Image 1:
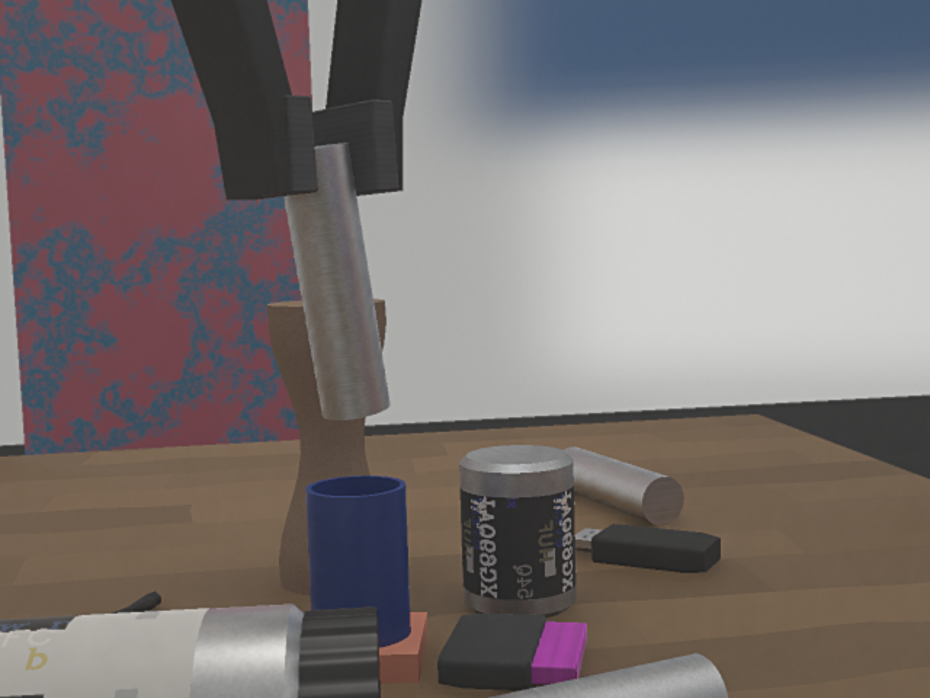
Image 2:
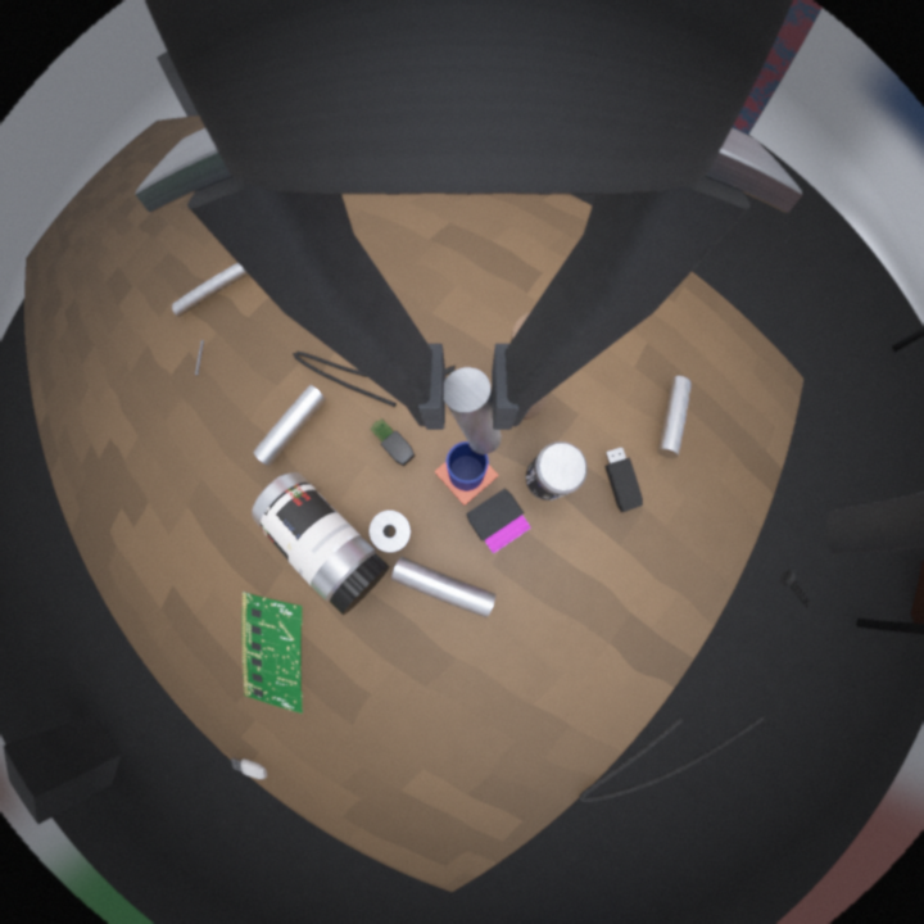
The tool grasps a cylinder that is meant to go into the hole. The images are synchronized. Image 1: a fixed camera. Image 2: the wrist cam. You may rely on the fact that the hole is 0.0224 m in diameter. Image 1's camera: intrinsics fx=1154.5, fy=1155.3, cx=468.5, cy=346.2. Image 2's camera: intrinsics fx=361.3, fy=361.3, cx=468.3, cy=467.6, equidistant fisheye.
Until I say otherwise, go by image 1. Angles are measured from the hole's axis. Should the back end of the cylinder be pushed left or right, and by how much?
Right, 7°
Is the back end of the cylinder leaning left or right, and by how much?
Left, 7°
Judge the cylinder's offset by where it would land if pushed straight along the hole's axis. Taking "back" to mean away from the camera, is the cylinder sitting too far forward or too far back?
too far back
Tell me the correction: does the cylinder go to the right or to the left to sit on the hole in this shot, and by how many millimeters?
To the left, 0.9 millimeters
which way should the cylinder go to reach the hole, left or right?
left
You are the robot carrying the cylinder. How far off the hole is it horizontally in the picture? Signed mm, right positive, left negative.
+0.9 mm
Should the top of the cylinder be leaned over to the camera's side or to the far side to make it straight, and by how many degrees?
To the far side, 6 degrees.
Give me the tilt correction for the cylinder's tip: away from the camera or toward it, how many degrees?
Toward the camera, 6°
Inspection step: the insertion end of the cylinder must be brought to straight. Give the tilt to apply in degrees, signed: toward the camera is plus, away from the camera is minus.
6°
